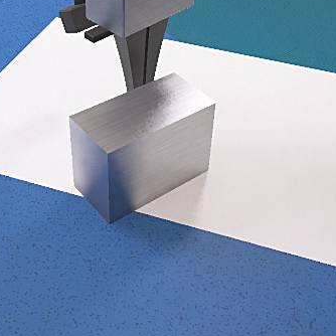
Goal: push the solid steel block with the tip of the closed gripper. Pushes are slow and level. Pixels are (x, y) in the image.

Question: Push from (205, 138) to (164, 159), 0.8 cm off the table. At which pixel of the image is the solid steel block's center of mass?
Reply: (143, 145)

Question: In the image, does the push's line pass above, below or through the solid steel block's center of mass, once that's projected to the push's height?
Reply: Through it

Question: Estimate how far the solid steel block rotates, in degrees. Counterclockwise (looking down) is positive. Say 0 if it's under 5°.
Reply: 0
